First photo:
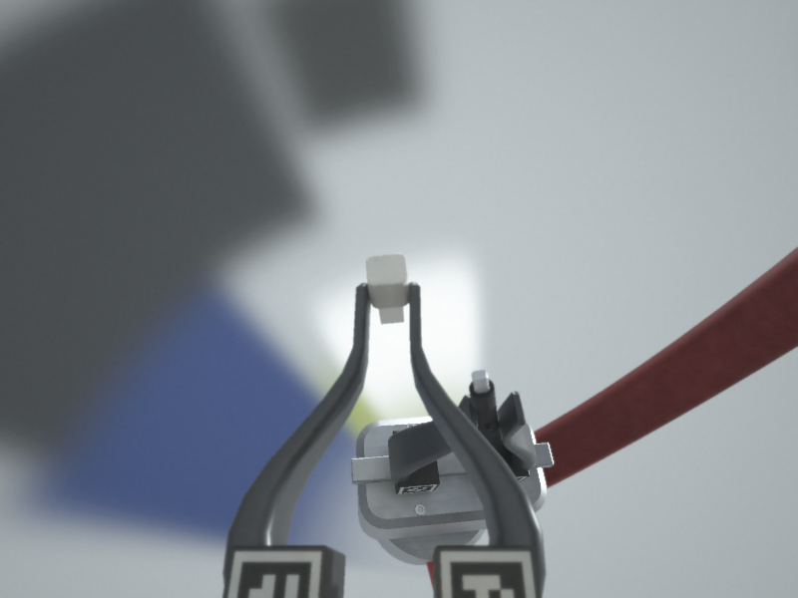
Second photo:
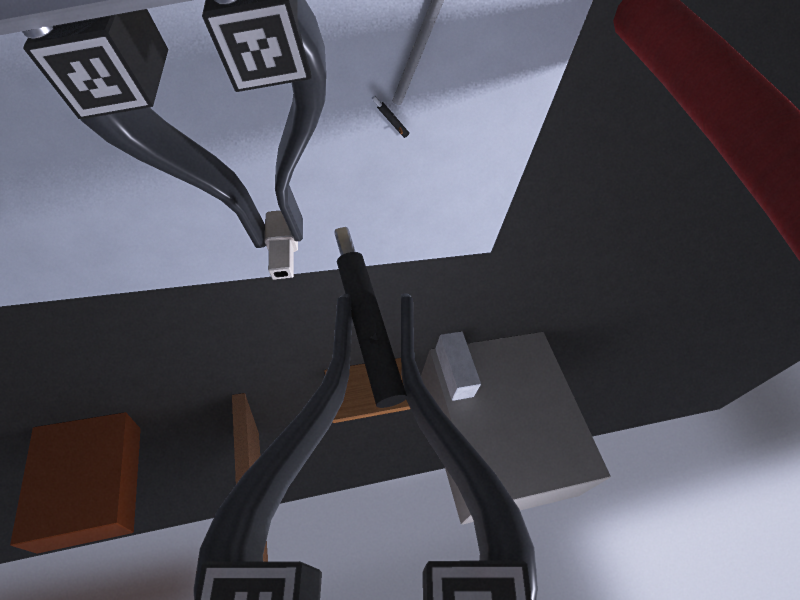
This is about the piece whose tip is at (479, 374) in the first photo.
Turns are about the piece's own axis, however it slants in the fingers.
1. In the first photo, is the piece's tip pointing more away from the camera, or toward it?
toward
